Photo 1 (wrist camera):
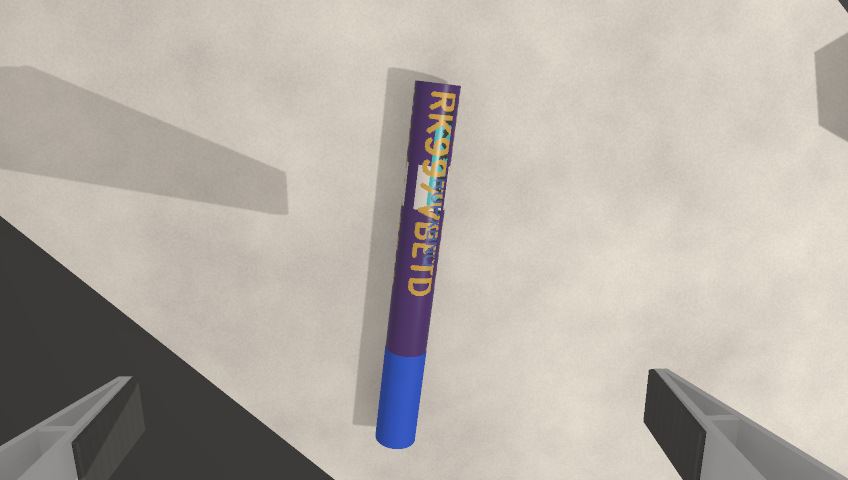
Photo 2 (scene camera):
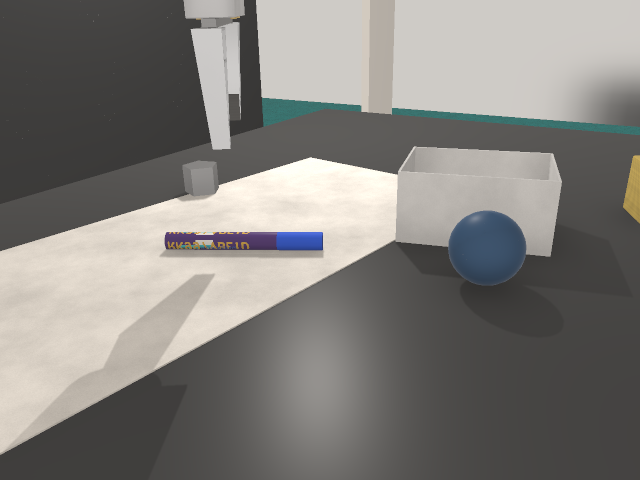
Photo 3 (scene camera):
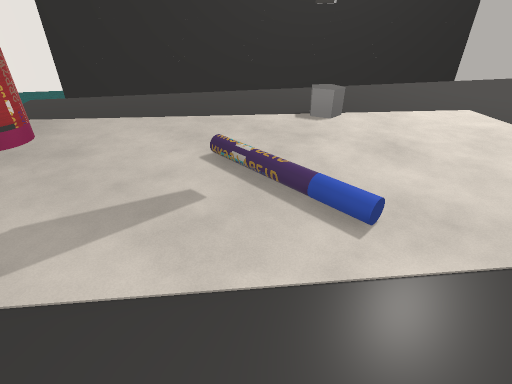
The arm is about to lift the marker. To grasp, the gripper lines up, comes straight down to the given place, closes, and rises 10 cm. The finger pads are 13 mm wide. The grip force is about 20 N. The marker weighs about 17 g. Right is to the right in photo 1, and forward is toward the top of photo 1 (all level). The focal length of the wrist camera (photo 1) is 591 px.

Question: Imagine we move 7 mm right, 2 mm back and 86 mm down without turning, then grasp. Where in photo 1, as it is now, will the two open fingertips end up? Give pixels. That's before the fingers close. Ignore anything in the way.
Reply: [269, 277] and [572, 274]

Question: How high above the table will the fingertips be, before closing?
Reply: 20 mm

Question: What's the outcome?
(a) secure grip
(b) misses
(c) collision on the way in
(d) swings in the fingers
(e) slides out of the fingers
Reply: b

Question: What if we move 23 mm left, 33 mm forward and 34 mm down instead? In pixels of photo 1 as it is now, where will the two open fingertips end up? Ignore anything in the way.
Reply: [89, 213] and [515, 209]
